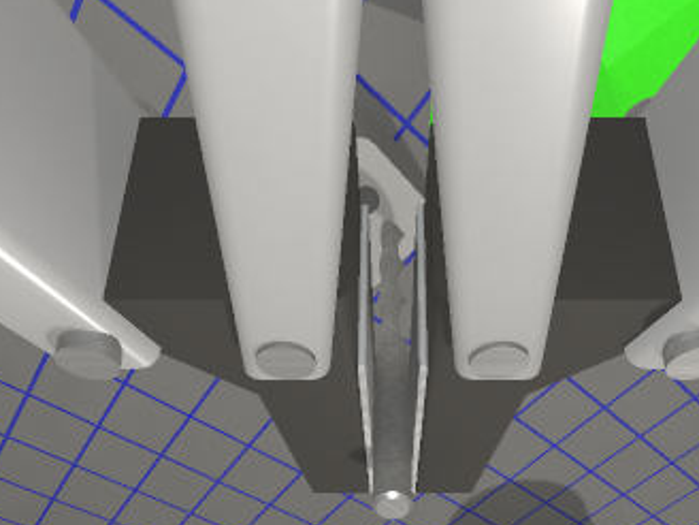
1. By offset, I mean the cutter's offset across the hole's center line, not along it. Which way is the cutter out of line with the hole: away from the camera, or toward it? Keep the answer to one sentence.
It is out of line away from the camera.

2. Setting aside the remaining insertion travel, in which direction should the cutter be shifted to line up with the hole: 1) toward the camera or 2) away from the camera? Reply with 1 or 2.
1

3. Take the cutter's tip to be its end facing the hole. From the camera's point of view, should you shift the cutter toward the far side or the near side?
The near side

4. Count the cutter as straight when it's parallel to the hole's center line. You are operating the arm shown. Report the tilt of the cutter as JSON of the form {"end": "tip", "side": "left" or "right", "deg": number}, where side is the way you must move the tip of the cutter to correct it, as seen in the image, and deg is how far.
{"end": "tip", "side": "left", "deg": 4}

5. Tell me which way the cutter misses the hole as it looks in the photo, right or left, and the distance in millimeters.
Right, 4.4 millimeters
